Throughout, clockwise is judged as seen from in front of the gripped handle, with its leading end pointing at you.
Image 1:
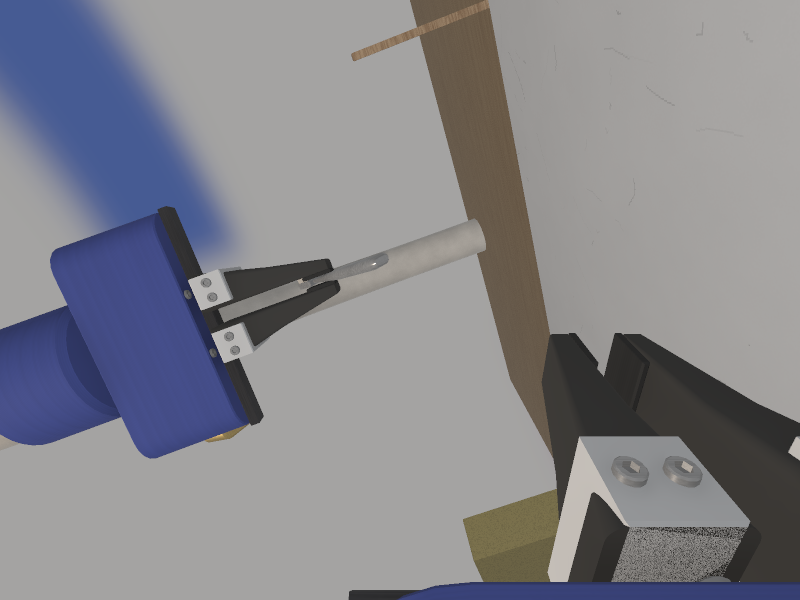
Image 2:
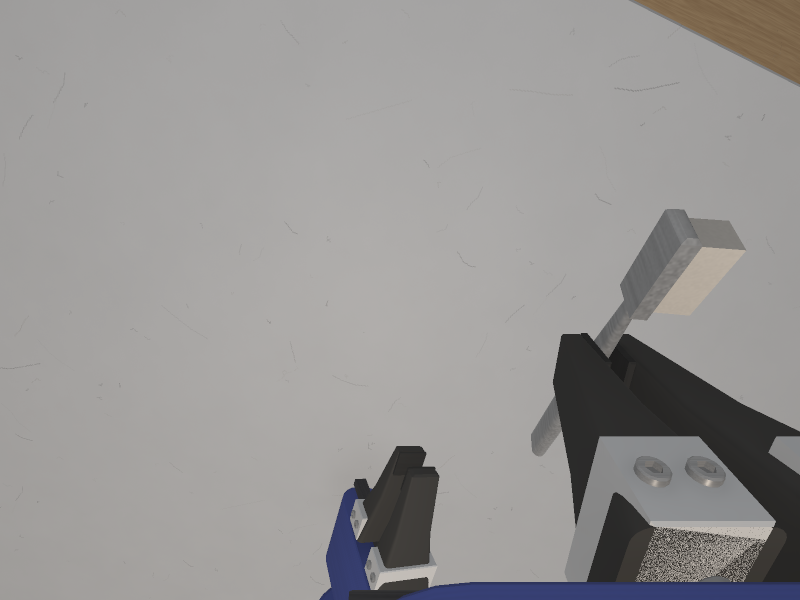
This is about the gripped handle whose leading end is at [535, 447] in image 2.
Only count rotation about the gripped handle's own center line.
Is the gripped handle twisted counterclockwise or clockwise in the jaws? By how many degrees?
7.1° counterclockwise
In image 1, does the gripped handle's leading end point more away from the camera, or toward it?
toward
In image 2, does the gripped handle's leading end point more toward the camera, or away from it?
away
